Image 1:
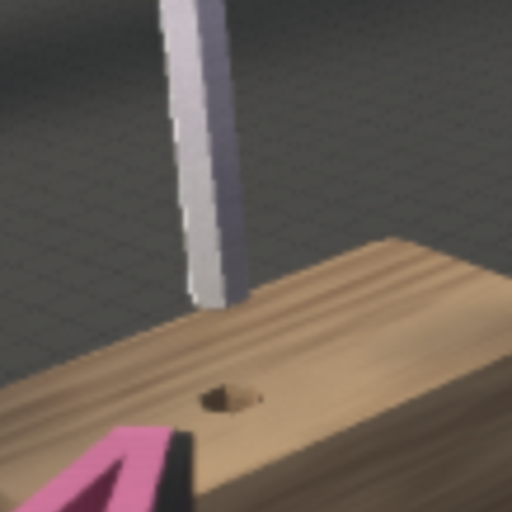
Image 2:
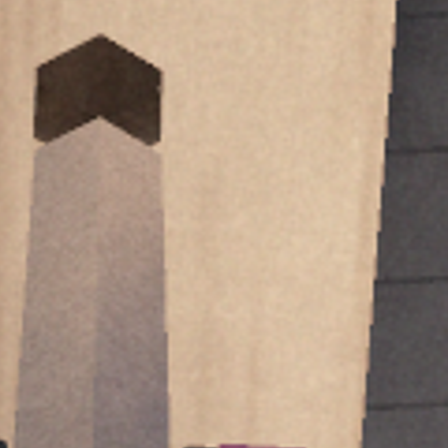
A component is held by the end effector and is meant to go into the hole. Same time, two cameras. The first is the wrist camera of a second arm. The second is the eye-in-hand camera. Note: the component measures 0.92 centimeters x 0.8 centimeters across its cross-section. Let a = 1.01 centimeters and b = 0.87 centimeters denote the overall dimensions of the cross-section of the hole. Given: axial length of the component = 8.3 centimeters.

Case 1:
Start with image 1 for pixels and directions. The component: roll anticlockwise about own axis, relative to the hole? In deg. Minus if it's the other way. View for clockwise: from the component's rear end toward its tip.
0
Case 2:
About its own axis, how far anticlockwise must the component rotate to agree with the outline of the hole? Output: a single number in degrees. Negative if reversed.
0
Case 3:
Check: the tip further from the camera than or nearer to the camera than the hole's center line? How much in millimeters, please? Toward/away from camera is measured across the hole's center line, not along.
0.1 mm further
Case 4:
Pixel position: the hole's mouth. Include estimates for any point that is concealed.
[230, 398]
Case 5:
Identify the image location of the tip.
[221, 299]
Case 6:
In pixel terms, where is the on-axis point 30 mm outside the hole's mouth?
[210, 202]
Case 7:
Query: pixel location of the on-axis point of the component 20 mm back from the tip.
[208, 164]
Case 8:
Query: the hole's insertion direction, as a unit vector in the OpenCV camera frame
[0.08, 0.89, 0.45]
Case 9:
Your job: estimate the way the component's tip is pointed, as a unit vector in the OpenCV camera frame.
[0.08, 0.89, 0.45]
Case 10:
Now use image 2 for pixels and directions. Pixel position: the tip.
[96, 183]
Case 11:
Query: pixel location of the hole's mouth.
[98, 104]
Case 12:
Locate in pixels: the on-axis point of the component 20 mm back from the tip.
[94, 306]
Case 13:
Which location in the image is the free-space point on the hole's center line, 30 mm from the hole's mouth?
[94, 274]
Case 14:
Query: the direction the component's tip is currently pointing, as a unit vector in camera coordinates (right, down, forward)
[0.04, -0.42, 0.90]
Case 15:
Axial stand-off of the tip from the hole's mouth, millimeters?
15.4 mm
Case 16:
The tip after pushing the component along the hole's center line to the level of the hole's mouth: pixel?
[98, 101]
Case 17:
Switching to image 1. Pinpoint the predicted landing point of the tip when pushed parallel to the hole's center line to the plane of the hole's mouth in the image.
[231, 398]
